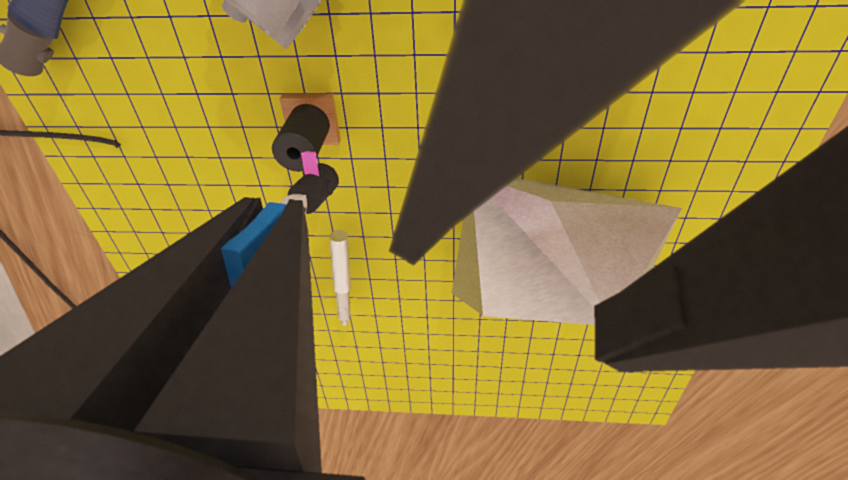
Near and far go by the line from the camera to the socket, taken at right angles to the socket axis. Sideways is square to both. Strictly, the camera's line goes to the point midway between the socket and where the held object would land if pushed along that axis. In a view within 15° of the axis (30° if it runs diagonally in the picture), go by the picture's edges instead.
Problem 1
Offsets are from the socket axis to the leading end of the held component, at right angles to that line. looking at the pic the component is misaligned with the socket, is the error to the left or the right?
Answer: to the right
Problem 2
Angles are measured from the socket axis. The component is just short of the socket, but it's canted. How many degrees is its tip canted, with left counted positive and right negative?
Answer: -13.3°
